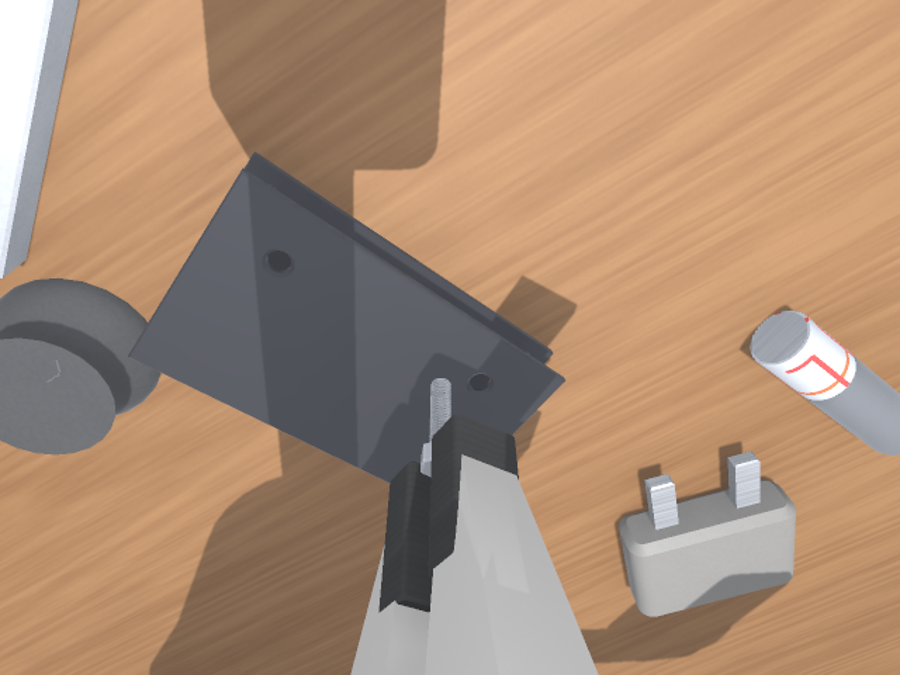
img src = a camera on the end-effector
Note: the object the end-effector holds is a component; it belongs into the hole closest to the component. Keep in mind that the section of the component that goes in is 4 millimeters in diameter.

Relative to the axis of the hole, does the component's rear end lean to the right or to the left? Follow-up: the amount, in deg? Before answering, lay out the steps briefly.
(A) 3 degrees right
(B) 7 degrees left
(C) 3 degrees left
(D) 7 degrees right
Tip at (441, 384)
10 mm back along its center line: (440, 425)
If it were straight, that would be at (446, 417)
The difference has a component of 7.1 px to the left
At about 5.58 px/mm, that's 7.1 / 5.58 = 1.3 mm
Its rear end leans asin(1.3 / 10) = 7° that way, so its tip points to the right
Final answer: B
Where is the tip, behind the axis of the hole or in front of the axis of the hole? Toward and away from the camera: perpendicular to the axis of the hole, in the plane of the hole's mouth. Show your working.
Tip at (441, 384), hole at (480, 384)
Gap along the axis ≈ 8.1 mm
Pushed straight in, it lands at (437, 361)
Its miss has a component of 30.5 px toward the viewer
Scale that way ≈ 3.98 px/mm
Offset = 30.5 / 3.98 = 7.7 mm
Final answer: in front
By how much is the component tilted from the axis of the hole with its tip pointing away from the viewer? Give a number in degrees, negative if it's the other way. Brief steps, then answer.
Tip at (441, 384)
10 mm back along its center line: (440, 425)
If it were straight, that would be at (446, 417)
The difference has a component of 7.6 px away from the viewer
At about 4.39 px/mm, that's 7.6 / 4.39 = 1.7 mm
Its rear end leans asin(1.7 / 10) = 10° that way, so its tip points toward the viewer
Final answer: -10
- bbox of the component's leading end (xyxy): [430, 377, 451, 391]
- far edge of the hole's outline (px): (481, 392)
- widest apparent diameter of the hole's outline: 21 px
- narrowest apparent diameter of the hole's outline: 17 px
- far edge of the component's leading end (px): (443, 391)
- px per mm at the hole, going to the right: 4.8
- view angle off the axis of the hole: 36 degrees
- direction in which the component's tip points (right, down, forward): [0.00, -0.67, 0.74]
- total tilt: 12 degrees
